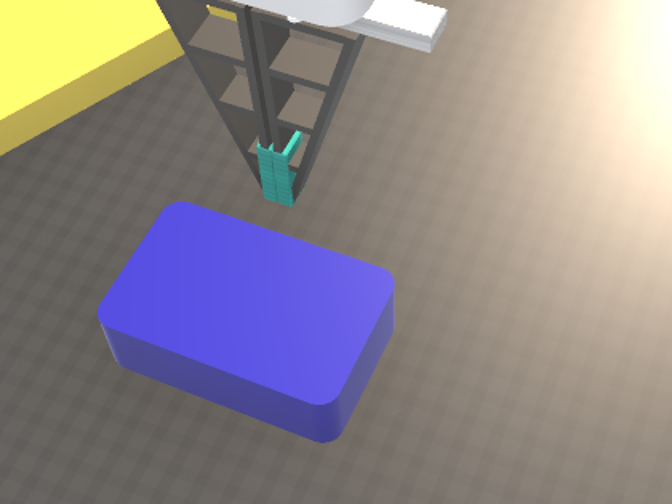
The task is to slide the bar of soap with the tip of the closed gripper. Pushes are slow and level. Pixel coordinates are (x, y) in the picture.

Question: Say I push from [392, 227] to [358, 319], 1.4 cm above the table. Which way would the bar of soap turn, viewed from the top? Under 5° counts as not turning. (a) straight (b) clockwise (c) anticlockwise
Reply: b
